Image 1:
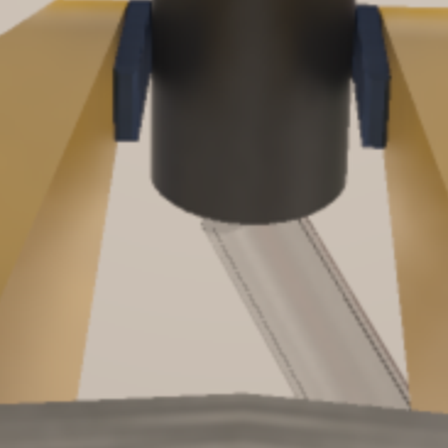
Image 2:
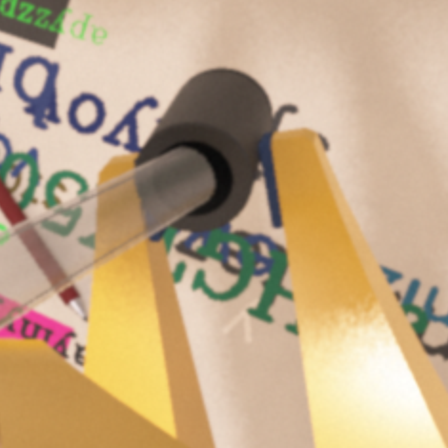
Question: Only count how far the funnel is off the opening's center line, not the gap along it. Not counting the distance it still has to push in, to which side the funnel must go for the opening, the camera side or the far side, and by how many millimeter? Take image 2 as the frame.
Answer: To the far side, 1.6 mm.
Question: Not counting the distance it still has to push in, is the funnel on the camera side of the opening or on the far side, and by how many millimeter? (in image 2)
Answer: On the camera side, 1.6 mm.
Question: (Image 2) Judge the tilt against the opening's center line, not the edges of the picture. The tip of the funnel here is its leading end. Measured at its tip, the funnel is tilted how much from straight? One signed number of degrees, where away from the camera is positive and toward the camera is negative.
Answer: -17°
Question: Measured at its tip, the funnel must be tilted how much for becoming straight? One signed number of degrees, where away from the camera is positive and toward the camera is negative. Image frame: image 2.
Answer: +17°
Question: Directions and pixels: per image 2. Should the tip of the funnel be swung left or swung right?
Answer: It should be swung left.
